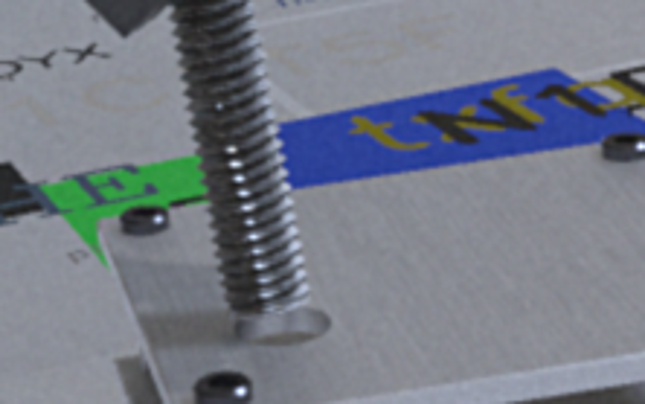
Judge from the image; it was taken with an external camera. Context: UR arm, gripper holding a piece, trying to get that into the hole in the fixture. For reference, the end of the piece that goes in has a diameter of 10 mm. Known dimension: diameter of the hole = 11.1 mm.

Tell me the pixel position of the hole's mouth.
(282,326)

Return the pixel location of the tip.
(268,307)

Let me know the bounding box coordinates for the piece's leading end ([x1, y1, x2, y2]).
[226, 294, 310, 320]

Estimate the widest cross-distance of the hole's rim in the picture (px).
99 px

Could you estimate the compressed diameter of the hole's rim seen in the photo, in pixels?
39 px

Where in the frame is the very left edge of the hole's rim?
(233,330)

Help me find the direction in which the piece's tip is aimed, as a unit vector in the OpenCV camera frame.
[0.19, 0.94, 0.29]

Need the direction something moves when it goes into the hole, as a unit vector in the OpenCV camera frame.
[0.10, 0.90, 0.43]

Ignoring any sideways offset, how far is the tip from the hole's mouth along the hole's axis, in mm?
2.0 mm

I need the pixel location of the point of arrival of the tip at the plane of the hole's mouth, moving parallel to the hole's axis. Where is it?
(269,323)

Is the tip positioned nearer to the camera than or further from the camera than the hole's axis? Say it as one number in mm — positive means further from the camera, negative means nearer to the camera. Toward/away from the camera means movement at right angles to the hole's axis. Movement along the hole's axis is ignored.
0.9

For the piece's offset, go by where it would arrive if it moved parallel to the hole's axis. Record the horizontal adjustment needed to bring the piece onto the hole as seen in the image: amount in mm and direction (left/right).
1.4 mm right

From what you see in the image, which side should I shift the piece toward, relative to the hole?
The right

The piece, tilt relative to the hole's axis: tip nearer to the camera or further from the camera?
nearer

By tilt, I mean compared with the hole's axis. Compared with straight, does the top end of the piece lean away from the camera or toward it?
away

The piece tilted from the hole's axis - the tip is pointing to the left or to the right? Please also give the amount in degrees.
right, 6 deg

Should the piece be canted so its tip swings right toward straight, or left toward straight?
Left
